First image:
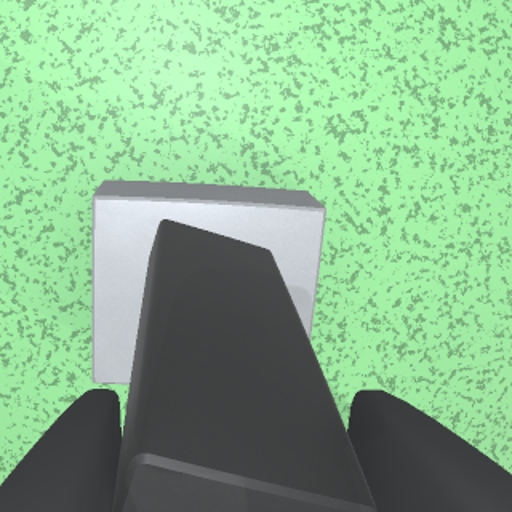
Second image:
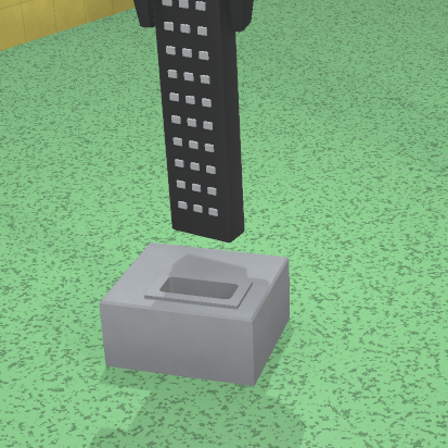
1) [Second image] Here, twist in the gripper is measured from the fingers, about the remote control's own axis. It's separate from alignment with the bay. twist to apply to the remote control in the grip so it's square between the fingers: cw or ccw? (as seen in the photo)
ccw
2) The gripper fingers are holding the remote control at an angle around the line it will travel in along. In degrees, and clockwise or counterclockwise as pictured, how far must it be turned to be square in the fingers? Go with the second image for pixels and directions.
17 degrees, counterclockwise
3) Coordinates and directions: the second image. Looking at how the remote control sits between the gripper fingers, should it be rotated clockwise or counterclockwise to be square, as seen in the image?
Counterclockwise
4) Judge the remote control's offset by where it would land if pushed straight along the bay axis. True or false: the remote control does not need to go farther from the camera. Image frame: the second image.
True
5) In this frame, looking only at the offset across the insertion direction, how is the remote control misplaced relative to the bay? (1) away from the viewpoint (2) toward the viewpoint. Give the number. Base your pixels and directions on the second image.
1
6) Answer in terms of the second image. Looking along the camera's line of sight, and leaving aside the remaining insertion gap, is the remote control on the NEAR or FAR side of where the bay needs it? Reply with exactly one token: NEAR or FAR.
FAR
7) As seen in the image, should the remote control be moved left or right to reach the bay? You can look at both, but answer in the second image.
Left
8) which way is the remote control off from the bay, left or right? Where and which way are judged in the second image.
right
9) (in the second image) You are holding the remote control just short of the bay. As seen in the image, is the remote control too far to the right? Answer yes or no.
Yes
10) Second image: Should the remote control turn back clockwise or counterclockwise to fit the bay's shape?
counterclockwise
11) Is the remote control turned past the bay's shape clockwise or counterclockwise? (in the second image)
clockwise
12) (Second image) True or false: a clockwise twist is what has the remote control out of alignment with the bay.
True
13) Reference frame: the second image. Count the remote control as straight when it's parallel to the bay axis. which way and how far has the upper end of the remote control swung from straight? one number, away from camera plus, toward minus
-2°
